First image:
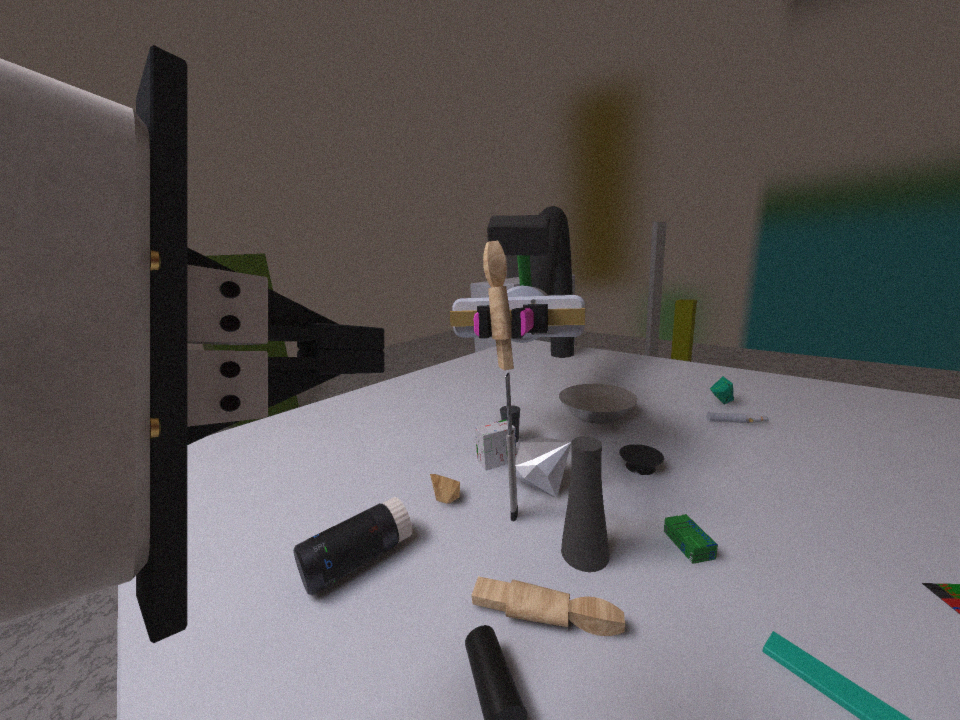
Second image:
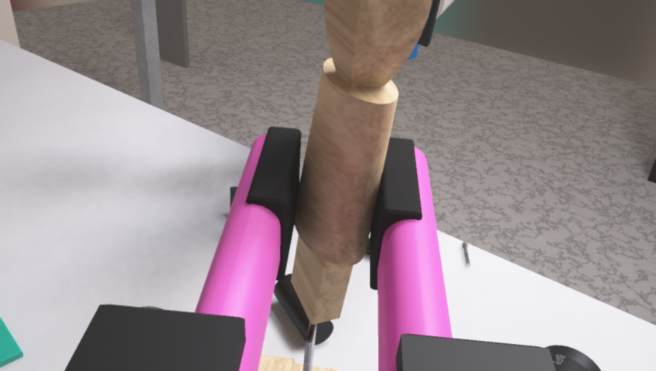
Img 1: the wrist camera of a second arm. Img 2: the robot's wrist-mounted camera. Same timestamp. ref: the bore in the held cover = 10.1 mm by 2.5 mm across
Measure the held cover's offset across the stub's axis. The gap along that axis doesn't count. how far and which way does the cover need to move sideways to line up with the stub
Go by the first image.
1 mm right
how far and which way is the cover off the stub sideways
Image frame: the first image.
1 mm left
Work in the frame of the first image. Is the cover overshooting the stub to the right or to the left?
left
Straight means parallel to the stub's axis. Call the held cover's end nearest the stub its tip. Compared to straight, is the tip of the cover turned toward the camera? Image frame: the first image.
Yes
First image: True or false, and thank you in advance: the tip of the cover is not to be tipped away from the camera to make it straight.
False
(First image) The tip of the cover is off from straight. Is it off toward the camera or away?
toward
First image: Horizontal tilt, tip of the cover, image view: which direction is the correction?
Left
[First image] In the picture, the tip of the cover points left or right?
right
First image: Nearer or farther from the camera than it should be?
nearer
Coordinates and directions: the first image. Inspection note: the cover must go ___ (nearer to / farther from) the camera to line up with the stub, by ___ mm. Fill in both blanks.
Farther from, 4 mm
